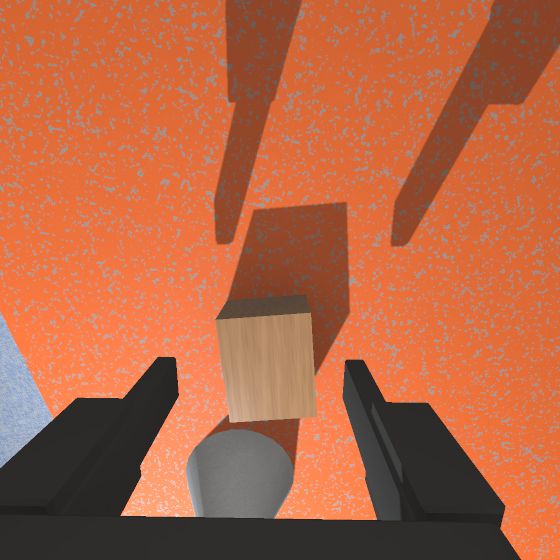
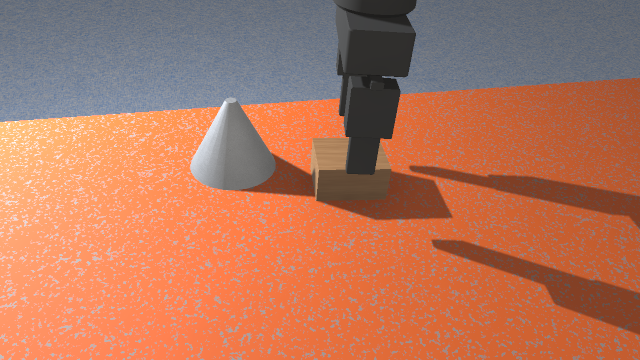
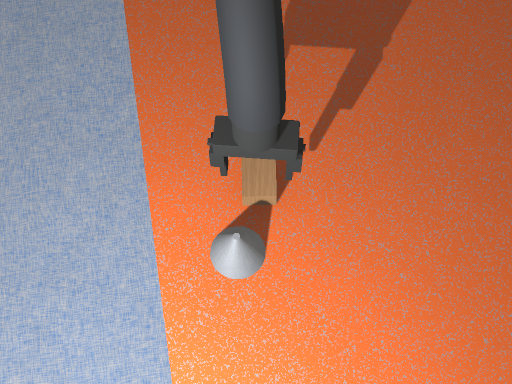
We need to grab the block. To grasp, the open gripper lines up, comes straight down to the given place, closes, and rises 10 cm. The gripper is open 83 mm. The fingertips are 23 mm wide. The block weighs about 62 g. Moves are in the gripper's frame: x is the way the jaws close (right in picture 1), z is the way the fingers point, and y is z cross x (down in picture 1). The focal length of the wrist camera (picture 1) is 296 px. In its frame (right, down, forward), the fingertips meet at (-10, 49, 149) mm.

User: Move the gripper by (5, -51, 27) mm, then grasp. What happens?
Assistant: The fingers miss it, and close on air.

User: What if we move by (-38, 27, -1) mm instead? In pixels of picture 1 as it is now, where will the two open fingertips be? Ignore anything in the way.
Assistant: (110, 420) and (268, 423)

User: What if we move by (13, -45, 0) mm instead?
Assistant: (199, 290) and (376, 293)

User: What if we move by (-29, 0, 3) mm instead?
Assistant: (125, 371) and (285, 373)

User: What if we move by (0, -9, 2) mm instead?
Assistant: (178, 357) and (343, 360)

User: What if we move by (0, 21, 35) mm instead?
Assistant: (199, 374) and (330, 376)

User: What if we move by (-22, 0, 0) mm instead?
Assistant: (134, 375) and (298, 377)
